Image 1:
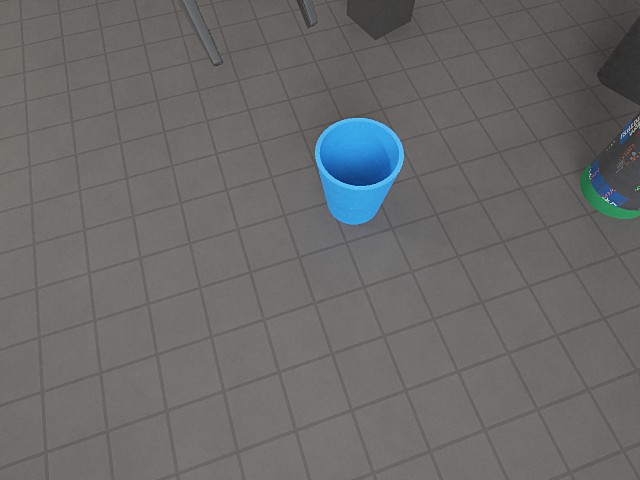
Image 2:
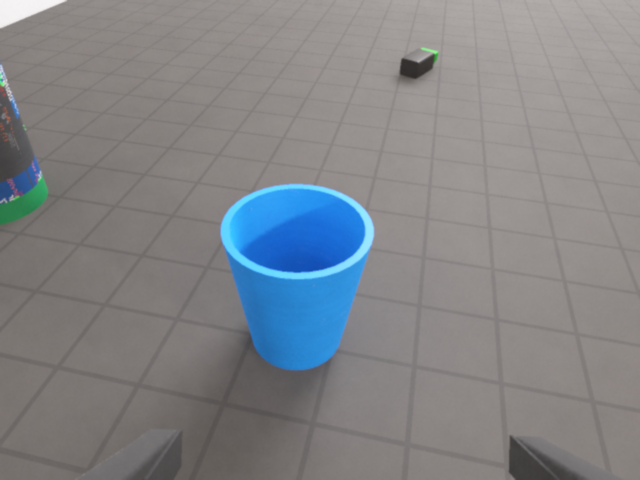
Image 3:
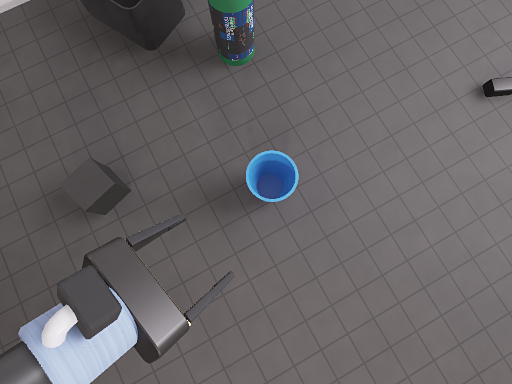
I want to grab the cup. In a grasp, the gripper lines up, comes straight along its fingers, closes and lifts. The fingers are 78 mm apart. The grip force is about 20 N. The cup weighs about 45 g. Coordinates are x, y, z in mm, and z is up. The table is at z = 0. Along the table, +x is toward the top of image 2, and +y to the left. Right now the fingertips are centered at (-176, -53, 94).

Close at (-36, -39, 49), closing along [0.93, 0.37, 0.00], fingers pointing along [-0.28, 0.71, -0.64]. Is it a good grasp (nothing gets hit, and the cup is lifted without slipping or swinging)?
No
